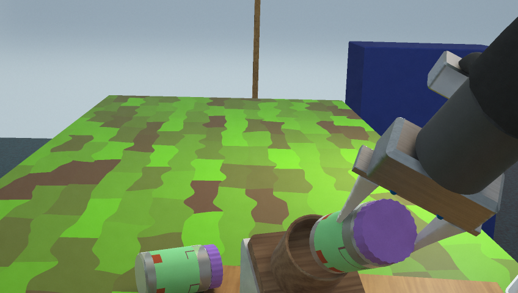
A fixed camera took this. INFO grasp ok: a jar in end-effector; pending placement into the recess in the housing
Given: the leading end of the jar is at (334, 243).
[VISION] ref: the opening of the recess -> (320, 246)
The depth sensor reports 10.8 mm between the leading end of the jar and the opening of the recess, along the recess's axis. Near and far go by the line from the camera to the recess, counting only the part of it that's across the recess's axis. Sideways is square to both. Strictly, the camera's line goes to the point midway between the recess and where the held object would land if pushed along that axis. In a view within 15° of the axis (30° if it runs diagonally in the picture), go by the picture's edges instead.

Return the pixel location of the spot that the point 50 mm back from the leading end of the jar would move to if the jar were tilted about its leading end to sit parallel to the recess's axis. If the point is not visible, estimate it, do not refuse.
(358, 213)
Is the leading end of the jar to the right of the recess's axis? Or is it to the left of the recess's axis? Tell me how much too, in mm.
right, 8 mm
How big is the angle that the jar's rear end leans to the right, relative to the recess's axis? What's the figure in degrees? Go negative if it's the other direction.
17.7
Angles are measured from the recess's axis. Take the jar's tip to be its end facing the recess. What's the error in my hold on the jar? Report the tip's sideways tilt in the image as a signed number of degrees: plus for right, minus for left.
-17.7°
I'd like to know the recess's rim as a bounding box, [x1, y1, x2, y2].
[289, 217, 351, 277]
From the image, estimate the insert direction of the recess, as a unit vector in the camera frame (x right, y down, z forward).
[-0.27, 0.57, 0.78]
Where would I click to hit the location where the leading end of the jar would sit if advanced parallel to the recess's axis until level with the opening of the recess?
(330, 249)
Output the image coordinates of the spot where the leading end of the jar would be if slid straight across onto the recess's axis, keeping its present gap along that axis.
(325, 240)
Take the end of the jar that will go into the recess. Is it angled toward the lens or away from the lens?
Away from the lens
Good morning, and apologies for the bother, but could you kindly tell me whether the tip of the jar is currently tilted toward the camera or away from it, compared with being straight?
Away
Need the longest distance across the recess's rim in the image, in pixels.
67 px
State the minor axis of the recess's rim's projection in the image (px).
54 px
